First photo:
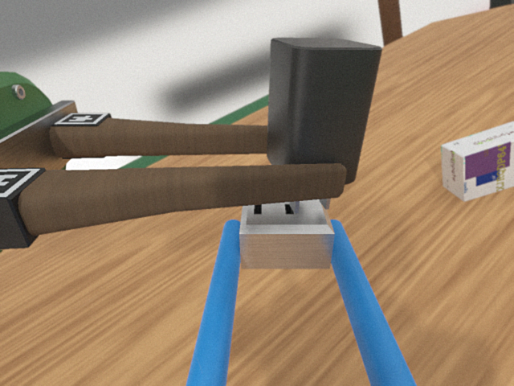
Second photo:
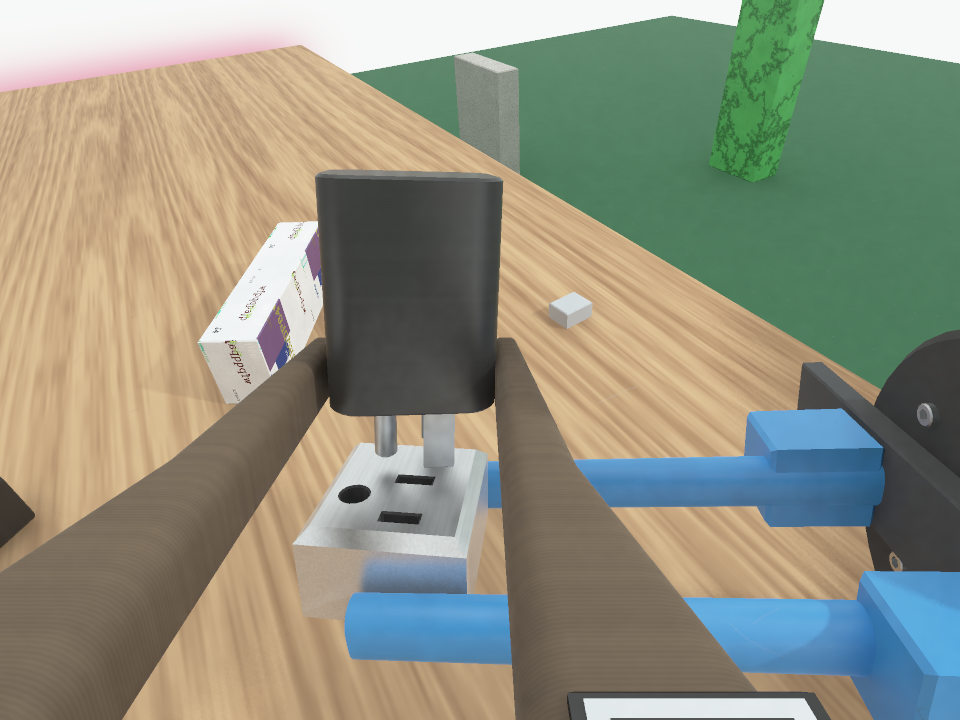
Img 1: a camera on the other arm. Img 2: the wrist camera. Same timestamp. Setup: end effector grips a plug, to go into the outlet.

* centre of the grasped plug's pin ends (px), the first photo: [304, 200]
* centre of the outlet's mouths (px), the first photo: [273, 202]
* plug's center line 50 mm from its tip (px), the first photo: [319, 69]
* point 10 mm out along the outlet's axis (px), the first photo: [273, 181]
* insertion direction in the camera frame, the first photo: [0.00, 0.87, 0.49]
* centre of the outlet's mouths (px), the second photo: [383, 495]
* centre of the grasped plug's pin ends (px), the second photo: [413, 452]
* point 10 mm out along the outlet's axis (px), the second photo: [379, 452]
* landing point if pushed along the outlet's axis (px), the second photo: [414, 463]
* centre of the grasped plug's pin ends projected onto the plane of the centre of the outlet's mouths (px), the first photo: [303, 206]
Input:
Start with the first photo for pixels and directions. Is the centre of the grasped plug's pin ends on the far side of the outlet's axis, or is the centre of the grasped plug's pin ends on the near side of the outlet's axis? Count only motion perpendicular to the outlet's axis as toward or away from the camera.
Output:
near side
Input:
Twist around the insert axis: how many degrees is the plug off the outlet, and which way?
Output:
14.3°, counterclockwise
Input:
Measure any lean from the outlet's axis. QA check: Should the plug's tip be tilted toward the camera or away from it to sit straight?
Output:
The tip should be tilted 1.5° toward the camera.
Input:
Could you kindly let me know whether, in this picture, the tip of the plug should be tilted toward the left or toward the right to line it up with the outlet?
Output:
The tip should be tilted toward the right.
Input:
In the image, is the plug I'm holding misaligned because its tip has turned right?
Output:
No
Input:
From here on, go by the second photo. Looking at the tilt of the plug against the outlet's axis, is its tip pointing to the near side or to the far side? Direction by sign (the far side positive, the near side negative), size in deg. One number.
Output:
-1.1
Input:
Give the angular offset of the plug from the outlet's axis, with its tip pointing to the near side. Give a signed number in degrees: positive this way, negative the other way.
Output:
1.1
